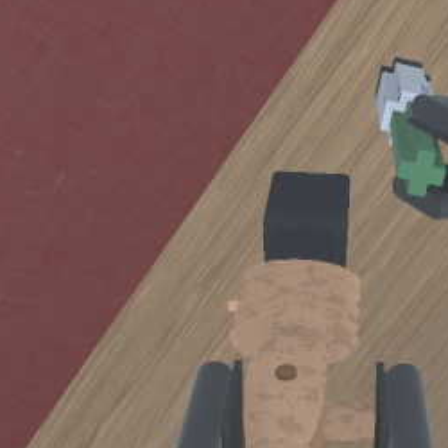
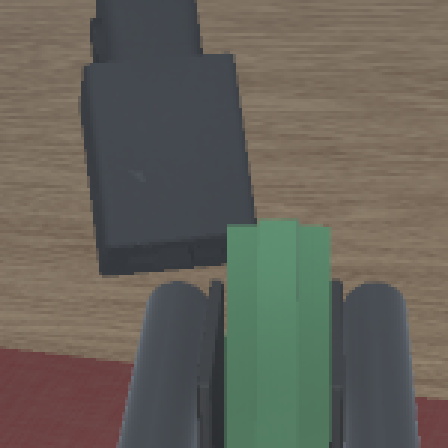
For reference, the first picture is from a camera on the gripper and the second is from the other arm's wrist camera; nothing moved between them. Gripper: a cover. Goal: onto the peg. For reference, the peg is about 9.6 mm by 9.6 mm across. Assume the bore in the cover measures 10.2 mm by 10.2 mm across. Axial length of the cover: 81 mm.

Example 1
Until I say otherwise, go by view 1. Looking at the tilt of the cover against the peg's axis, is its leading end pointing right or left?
right
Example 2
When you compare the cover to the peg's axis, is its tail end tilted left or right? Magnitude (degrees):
left, 2°
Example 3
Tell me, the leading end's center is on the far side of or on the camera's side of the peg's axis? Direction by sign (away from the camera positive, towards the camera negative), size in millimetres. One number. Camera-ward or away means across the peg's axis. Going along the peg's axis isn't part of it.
5.4
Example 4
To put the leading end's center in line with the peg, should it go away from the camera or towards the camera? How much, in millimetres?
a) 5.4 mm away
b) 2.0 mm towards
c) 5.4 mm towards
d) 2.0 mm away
c
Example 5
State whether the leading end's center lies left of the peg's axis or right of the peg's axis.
left
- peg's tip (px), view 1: [421, 173]
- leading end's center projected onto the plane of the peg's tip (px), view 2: [176, 268]
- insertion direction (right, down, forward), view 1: [0.01, -0.49, 0.87]
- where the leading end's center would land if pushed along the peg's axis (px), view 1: [311, 205]
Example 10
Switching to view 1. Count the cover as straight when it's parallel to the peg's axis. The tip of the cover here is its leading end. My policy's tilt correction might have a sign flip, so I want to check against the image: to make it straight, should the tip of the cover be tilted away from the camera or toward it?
The tip should be tilted away from the camera.
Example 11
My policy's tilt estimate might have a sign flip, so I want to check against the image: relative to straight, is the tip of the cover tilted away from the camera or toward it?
The tip is tilted toward the camera.
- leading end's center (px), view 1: [310, 207]
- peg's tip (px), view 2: [279, 229]
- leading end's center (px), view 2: [176, 256]
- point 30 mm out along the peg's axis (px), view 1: [432, 222]
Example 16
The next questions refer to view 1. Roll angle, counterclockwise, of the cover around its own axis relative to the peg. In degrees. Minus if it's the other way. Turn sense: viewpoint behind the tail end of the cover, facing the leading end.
10
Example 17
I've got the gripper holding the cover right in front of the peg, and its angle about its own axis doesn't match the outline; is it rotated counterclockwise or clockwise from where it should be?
It's rotated 10° counterclockwise from where it should be.
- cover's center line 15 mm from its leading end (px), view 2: [159, 121]
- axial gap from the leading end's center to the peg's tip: 1.4 mm
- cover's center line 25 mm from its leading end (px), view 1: [303, 267]
